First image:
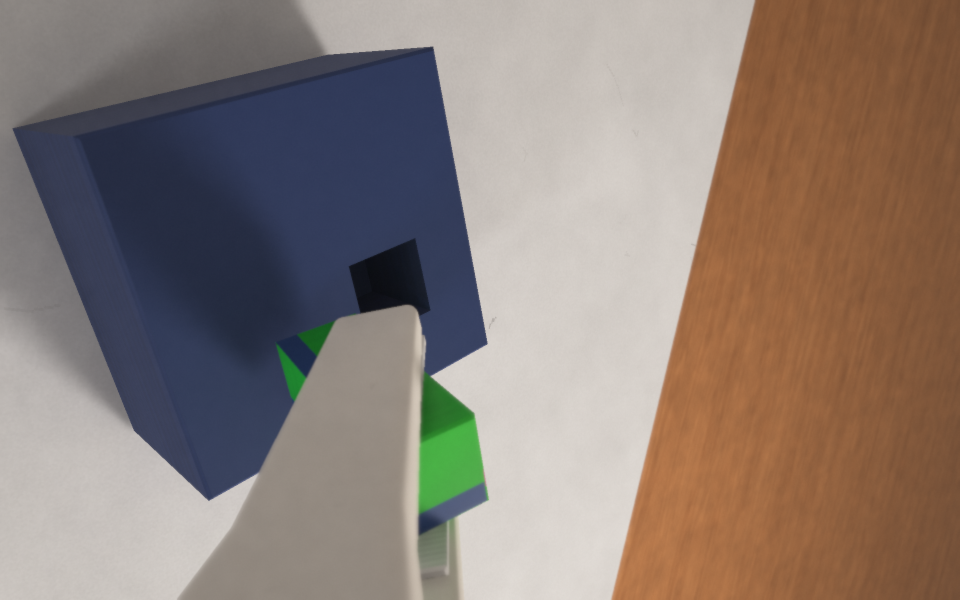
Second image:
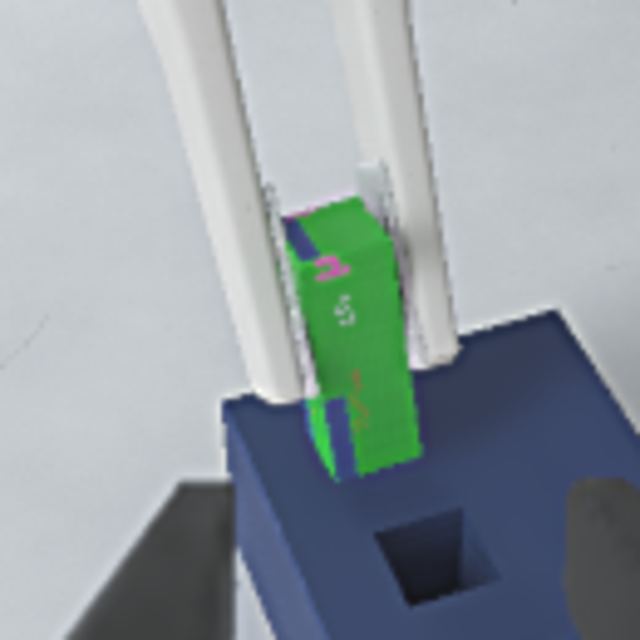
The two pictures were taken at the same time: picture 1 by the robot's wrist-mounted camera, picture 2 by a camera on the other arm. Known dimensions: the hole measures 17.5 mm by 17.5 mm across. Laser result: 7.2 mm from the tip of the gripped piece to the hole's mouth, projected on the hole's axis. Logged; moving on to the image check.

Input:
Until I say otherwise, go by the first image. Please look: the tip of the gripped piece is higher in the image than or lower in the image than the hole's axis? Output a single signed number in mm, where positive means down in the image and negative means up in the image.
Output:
19

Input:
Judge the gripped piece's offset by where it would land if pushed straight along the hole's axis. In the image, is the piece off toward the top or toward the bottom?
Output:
Bottom

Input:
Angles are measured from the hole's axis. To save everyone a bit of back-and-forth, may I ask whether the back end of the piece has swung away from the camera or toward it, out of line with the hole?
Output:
Toward

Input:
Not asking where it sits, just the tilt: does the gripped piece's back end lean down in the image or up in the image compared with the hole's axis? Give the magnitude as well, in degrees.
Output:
10° down

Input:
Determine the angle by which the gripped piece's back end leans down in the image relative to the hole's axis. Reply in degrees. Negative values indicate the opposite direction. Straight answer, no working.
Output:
10

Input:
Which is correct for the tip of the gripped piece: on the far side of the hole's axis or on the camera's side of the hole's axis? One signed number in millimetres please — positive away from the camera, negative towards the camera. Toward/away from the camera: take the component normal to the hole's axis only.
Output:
-14
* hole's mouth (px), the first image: (391, 289)
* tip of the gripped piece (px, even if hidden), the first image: (324, 363)
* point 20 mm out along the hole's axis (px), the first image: (450, 307)
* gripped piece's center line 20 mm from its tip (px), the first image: (364, 405)
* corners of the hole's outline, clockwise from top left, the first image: (348, 266), (415, 238), (430, 310), (367, 341)
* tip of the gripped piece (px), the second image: (364, 445)
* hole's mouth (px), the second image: (436, 556)
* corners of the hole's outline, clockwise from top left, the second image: (373, 533), (463, 506), (502, 579), (408, 608)
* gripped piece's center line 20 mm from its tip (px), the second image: (350, 357)
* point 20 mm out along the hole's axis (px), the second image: (439, 483)
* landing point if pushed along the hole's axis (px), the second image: (364, 471)
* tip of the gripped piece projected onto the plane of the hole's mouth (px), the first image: (306, 354)

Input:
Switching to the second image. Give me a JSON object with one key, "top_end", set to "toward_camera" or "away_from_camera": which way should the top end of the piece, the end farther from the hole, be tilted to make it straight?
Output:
{"top_end": "toward_camera"}
